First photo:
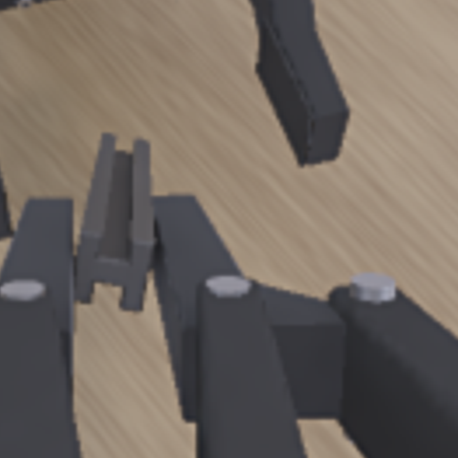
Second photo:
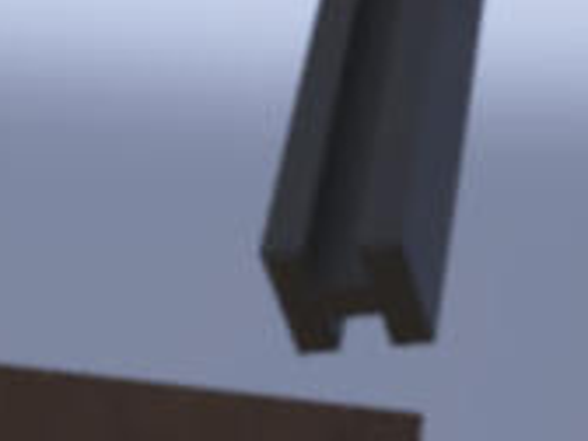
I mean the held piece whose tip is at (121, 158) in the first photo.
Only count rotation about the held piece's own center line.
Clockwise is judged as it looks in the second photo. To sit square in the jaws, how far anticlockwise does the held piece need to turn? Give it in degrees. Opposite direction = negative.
-10
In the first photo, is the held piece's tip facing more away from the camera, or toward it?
Away
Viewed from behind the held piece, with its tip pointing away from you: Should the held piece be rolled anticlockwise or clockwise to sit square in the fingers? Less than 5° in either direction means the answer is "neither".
Anticlockwise
